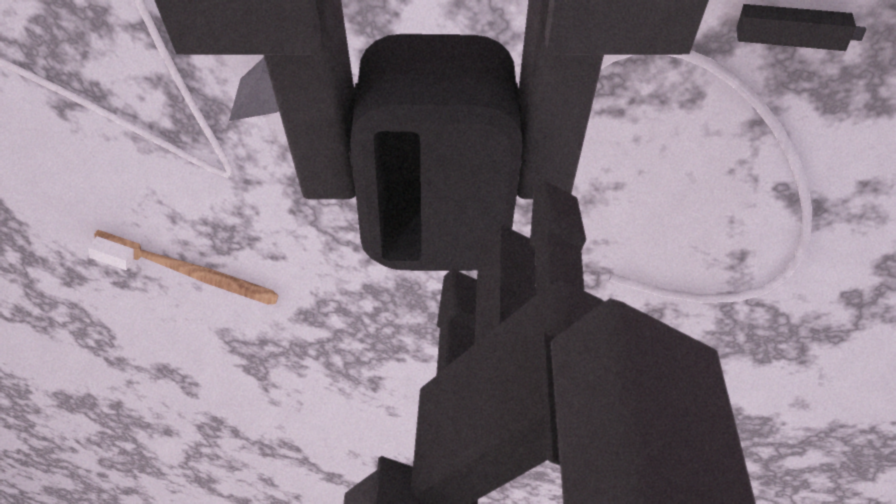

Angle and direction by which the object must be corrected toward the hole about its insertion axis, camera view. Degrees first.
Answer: 32° counterclockwise

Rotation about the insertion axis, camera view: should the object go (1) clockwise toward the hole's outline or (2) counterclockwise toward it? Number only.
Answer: 2

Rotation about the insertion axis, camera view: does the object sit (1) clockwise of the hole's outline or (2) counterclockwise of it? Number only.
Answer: 1

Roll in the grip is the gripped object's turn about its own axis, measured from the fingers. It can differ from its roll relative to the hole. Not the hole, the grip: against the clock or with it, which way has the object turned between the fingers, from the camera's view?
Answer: against

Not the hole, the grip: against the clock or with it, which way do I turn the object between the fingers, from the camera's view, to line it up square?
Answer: with

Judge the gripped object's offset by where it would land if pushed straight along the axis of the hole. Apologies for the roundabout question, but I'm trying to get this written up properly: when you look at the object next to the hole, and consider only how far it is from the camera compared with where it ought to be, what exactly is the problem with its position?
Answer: It's too close to the camera

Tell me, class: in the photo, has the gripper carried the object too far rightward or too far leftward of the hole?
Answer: It has carried it too far rightward.

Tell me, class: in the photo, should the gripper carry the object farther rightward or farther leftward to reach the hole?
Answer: It should carry it farther leftward.

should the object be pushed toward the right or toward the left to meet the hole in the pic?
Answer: toward the left

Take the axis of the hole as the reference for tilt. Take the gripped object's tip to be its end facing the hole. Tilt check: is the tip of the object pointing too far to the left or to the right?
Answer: right

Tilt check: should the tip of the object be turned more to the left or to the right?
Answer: left

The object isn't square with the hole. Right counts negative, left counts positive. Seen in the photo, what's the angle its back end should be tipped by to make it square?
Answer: -3°
